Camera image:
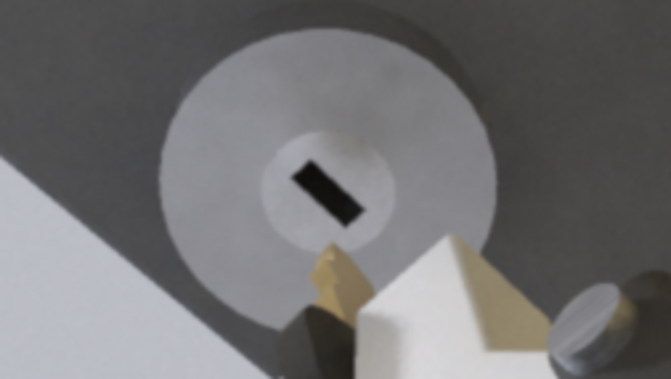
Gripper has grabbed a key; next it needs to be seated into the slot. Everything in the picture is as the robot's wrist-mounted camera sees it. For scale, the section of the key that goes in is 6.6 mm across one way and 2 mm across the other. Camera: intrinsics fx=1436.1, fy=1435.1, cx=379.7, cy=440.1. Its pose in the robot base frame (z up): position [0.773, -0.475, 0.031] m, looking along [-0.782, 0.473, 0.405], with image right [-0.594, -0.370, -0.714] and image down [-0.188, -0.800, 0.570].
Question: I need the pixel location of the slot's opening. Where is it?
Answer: [328, 193]
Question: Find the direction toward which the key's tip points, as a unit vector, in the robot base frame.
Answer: [-0.45, 0.88, 0.15]
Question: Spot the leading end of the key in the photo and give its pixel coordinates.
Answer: [332, 256]
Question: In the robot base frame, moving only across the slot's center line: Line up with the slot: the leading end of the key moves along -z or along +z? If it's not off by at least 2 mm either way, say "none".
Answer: none
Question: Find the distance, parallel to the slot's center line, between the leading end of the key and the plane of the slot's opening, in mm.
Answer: 11.1 mm
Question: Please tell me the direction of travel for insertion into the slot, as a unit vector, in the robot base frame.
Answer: [-0.53, 0.85, 0.00]
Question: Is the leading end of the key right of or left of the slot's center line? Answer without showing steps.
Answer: Right
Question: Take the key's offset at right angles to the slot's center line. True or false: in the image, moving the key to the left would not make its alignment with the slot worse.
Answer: True
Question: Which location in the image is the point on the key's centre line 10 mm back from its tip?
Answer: [349, 308]
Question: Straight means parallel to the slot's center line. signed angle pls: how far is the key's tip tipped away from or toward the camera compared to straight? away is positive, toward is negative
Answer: +3°
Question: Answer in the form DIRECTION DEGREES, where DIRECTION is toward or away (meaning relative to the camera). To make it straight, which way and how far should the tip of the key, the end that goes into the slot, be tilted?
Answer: toward 3
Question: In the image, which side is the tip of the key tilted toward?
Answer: Left
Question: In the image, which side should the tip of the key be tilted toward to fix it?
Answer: Right
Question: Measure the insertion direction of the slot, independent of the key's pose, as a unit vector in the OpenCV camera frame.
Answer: [0.00, -0.58, 0.82]
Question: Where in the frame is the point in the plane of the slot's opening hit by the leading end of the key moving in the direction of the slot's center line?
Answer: [335, 200]
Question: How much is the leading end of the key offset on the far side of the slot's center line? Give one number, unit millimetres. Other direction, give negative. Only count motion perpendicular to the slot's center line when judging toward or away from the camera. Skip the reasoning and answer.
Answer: +0.6
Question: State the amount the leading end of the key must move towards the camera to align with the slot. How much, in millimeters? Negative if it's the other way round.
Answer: +0.6
